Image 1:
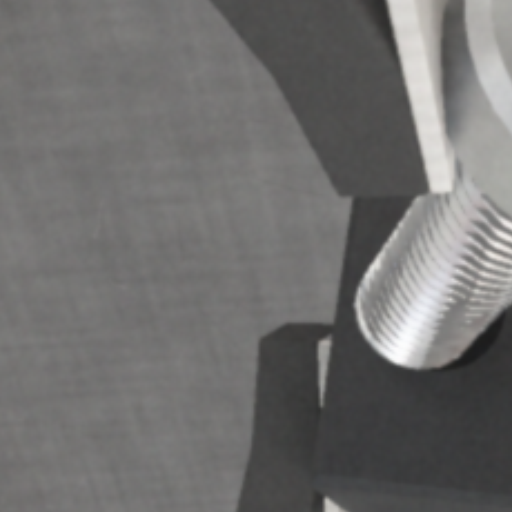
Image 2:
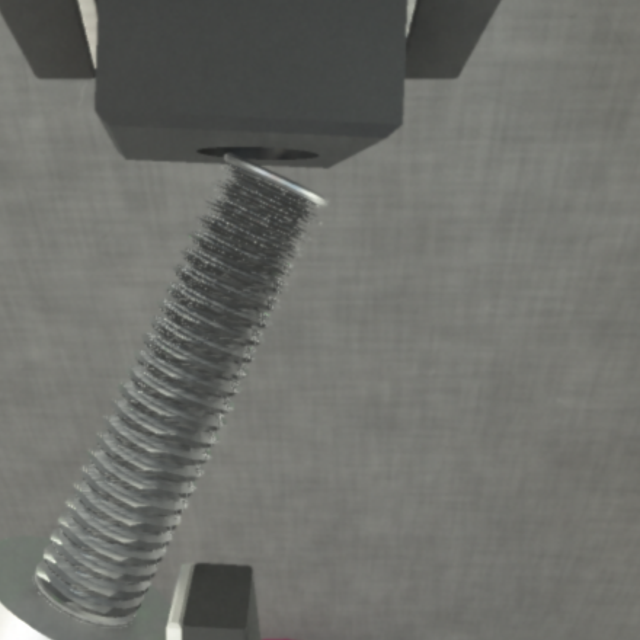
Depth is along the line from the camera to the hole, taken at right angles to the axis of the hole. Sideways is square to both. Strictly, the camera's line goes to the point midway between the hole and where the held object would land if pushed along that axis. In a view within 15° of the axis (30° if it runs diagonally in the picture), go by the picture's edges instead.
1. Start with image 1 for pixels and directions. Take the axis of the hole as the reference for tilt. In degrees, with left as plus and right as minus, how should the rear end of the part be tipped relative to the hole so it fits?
+22°
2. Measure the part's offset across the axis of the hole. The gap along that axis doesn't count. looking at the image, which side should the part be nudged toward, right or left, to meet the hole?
right
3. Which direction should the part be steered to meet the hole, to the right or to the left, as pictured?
It should be steered to the right.
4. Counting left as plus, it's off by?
3.3 mm
